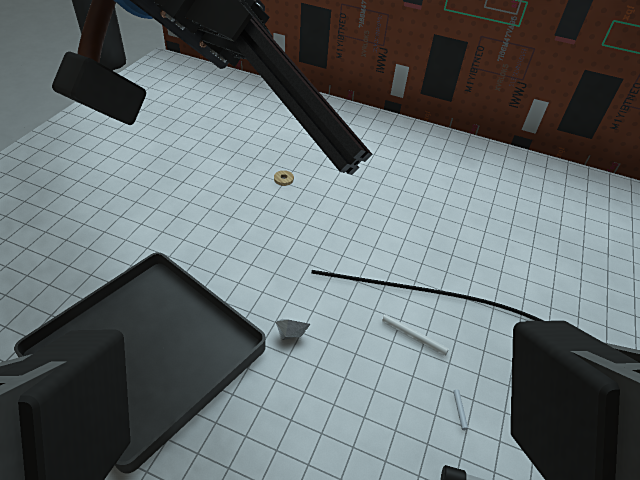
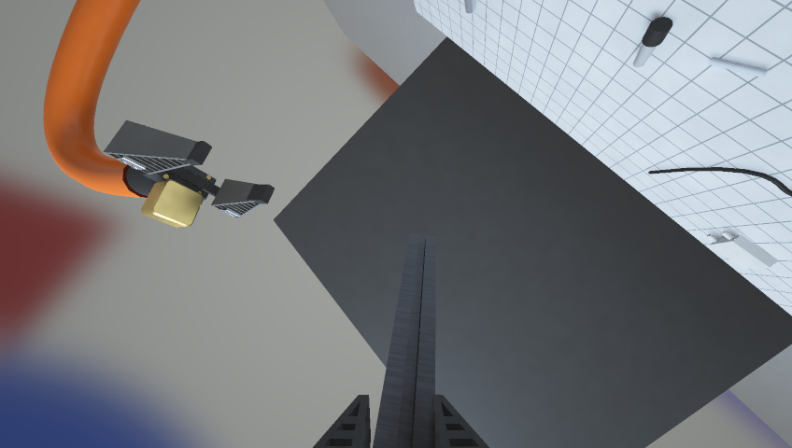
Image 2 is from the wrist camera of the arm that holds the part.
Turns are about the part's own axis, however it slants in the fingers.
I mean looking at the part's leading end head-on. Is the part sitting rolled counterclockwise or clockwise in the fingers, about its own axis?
counterclockwise
